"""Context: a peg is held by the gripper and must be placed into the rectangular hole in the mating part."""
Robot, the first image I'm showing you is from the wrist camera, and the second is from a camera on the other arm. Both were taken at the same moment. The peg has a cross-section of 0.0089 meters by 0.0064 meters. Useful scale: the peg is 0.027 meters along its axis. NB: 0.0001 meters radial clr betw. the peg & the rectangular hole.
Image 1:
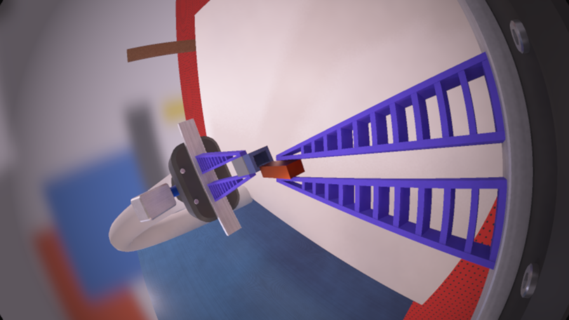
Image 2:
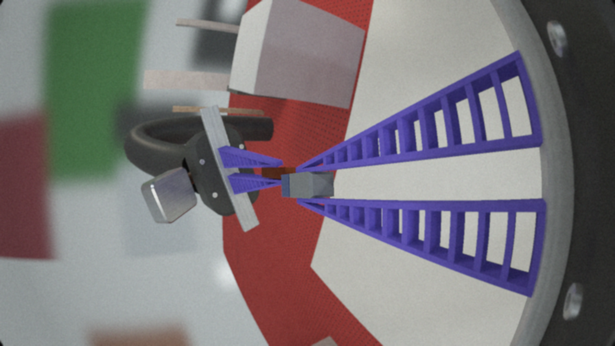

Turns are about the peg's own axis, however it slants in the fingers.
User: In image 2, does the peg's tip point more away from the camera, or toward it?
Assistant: toward
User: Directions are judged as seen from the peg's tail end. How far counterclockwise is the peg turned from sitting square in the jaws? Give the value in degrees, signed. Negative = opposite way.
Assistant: +20
